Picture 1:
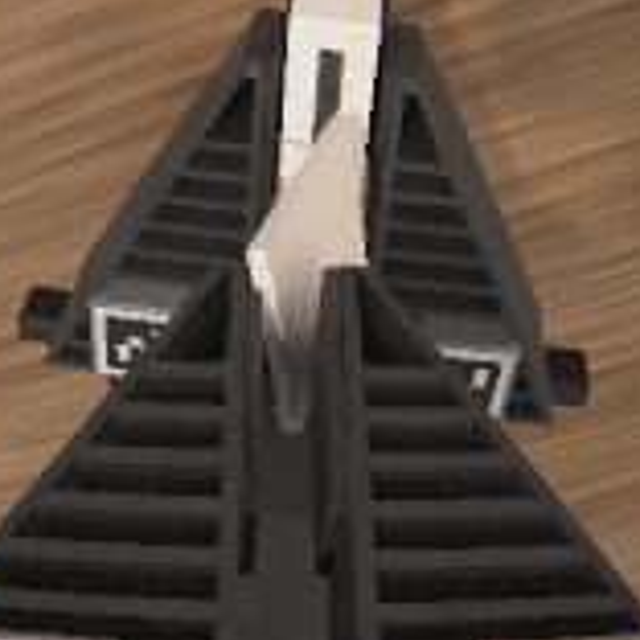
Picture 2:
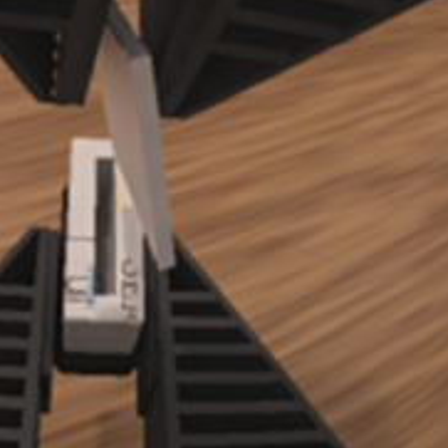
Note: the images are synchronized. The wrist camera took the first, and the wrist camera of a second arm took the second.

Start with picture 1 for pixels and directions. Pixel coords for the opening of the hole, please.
(325, 127)
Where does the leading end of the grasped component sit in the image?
(351, 200)
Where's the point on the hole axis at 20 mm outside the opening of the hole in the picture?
(311, 229)
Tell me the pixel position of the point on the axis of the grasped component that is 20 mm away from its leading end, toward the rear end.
(307, 285)
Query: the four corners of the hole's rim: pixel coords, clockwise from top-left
(318, 48), (345, 51), (330, 197), (306, 194)
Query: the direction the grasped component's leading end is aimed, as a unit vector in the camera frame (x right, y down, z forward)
[0.37, -0.47, 0.81]
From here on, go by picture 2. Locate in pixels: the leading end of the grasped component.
(141, 205)
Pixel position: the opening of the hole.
(105, 221)
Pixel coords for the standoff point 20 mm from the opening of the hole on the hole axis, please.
(114, 141)
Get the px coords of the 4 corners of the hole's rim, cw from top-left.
(95, 156), (115, 157), (115, 295), (92, 294)
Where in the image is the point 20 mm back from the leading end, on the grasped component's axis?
(123, 90)
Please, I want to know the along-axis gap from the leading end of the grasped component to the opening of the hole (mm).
10.3
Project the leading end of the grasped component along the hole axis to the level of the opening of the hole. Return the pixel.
(134, 241)
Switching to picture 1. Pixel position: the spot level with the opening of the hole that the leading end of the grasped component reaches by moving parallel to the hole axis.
(355, 150)
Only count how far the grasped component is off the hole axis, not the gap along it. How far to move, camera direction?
3.4 mm toward the camera.
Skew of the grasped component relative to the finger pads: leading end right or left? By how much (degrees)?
18.9° right
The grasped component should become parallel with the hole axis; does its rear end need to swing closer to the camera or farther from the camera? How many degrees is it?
10.9° farther
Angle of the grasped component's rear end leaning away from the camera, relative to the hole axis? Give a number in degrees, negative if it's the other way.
-10.9
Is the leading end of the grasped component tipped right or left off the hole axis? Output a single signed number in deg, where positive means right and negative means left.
+12.1
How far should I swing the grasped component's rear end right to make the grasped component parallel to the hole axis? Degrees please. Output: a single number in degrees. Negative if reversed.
+12.1
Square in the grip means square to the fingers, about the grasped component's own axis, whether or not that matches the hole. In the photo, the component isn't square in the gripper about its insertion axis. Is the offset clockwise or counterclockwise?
Counterclockwise
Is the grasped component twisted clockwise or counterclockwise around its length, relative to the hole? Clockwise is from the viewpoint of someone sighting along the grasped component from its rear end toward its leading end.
counterclockwise
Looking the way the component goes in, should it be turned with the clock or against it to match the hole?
With it
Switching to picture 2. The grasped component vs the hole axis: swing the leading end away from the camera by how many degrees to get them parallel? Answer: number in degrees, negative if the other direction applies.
+9.0
